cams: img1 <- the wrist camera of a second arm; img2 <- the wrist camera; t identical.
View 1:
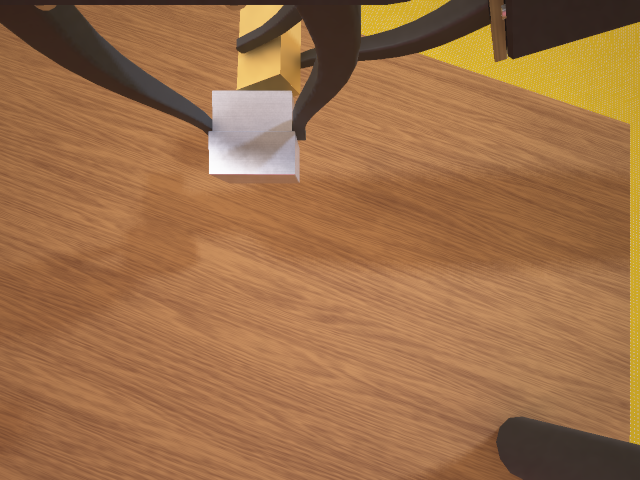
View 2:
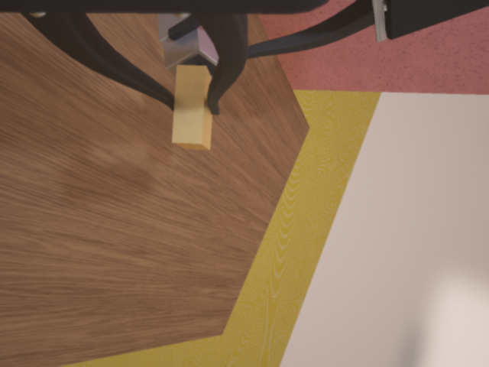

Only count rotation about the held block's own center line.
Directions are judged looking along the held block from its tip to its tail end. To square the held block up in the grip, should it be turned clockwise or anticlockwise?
Anticlockwise
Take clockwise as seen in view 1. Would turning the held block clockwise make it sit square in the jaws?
No
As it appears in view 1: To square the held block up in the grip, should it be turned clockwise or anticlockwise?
Anticlockwise
